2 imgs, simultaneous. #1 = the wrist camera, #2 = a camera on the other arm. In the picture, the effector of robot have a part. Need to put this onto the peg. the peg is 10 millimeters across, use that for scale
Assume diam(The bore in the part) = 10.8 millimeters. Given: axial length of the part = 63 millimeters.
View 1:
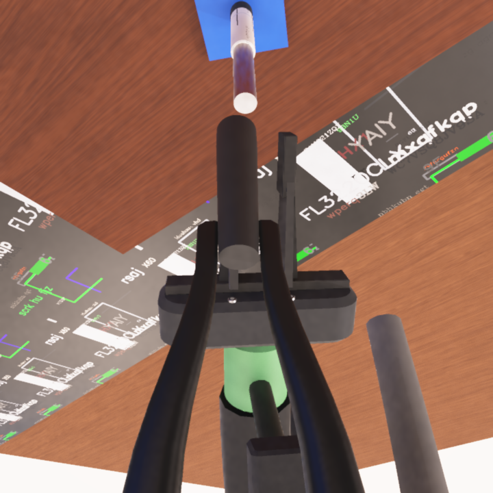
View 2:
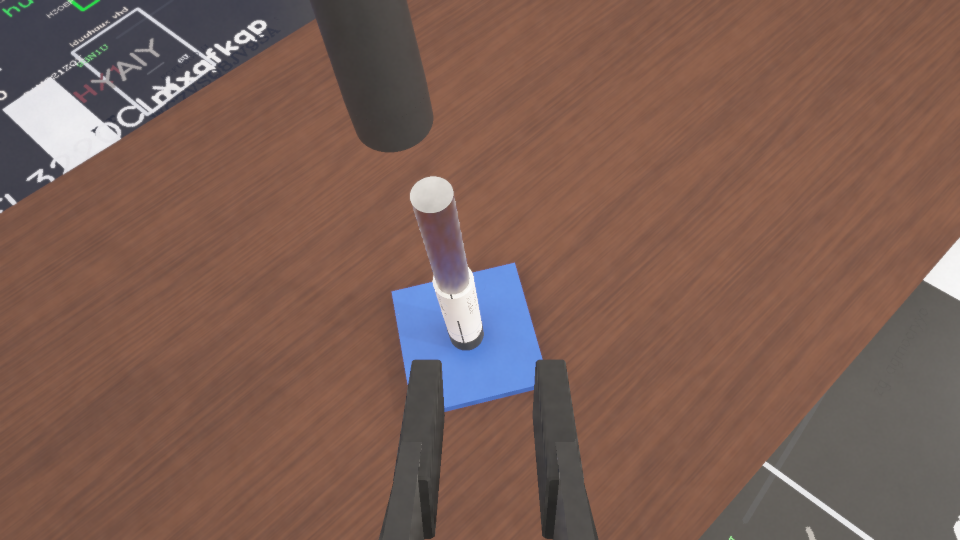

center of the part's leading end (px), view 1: (236, 131)
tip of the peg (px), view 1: (245, 103)
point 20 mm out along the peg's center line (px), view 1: (246, 131)
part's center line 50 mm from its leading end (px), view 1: (238, 226)
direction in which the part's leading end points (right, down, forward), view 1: [-0.03, -0.77, 0.64]
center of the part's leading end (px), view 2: (394, 121)
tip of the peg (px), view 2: (431, 194)
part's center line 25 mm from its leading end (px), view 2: (363, 16)
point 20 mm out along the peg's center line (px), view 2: (417, 138)
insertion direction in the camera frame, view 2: [0.06, 0.46, 0.89]
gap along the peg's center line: 23 mm
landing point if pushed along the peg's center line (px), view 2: (414, 188)
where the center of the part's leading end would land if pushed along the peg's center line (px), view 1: (235, 99)
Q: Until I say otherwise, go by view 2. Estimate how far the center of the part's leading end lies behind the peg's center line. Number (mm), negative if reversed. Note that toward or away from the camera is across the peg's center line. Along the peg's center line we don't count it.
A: 3
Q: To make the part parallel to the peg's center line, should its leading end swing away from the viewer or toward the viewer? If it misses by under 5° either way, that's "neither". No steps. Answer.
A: neither
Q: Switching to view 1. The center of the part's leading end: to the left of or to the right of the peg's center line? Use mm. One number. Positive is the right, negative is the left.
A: -4
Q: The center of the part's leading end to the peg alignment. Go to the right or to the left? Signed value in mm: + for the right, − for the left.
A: 4
